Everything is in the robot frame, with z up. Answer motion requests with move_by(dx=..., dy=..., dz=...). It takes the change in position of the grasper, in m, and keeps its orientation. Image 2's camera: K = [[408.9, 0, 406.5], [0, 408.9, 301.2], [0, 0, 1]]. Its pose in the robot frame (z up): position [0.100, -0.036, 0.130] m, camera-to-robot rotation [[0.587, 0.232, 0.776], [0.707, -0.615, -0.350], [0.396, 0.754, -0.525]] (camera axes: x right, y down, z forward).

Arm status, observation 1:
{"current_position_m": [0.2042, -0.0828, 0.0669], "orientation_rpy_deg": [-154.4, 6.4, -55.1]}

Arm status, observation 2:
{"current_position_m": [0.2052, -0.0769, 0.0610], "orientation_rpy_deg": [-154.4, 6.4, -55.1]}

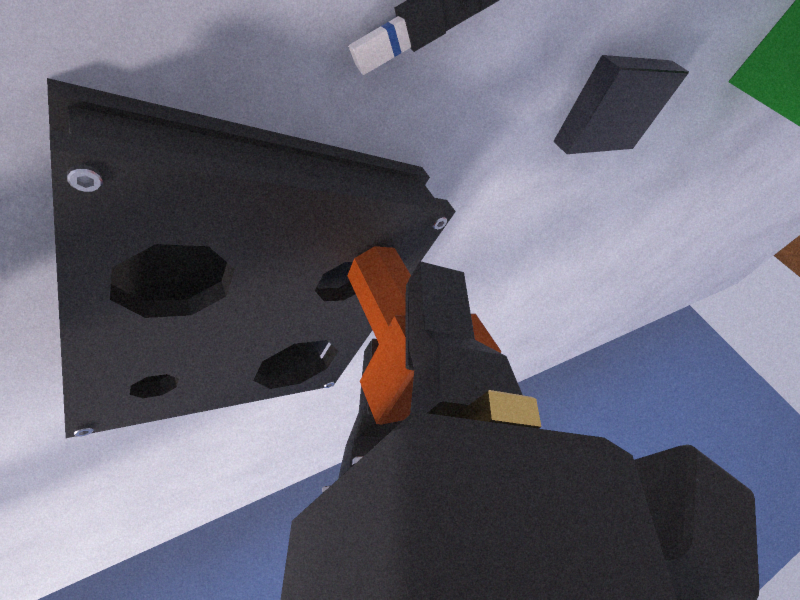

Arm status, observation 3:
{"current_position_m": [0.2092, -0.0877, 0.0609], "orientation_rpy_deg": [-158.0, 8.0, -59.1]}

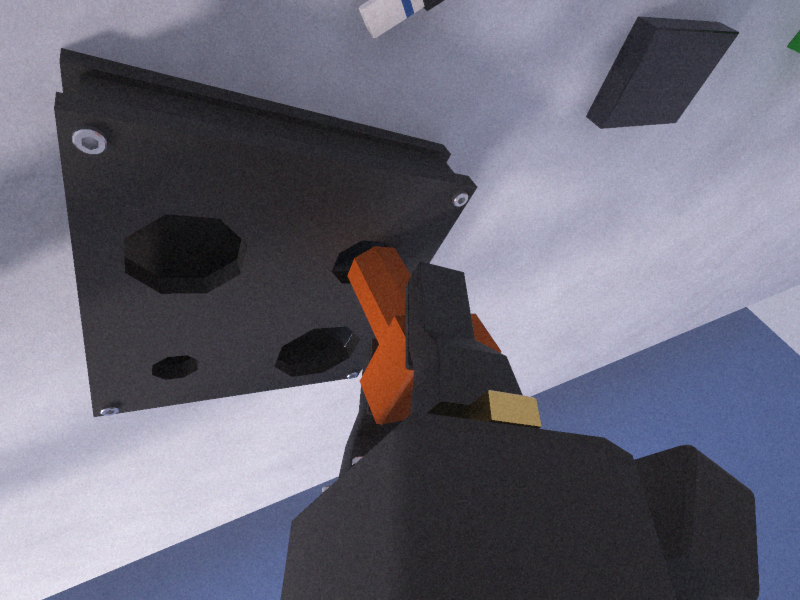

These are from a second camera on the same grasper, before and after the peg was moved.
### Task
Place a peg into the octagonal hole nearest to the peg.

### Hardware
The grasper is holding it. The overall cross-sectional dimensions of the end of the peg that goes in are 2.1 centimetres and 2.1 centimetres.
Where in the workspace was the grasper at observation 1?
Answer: [0.2042, -0.0828, 0.0669]

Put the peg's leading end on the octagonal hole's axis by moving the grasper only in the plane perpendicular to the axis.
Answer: move_by(dx=-0.0051, dy=-0.0014, dz=0.0000)

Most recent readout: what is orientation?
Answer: [-158.0, 8.0, -59.1]
